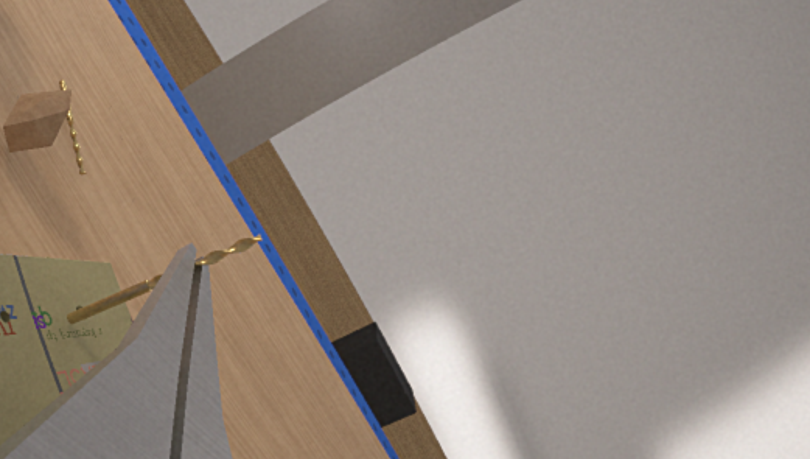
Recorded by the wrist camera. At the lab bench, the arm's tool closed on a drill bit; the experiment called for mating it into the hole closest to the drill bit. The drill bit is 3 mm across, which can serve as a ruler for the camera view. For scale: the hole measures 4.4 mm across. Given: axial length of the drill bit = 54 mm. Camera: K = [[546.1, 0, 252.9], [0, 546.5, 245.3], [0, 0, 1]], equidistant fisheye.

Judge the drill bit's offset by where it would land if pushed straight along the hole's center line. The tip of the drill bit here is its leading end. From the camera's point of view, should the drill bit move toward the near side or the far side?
Toward the far side.
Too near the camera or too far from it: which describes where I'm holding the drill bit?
Too near the camera.
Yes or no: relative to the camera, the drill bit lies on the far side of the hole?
No
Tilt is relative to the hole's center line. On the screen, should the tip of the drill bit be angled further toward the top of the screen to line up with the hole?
No
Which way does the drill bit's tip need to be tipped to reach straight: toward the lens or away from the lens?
Away from the lens, by 10°.
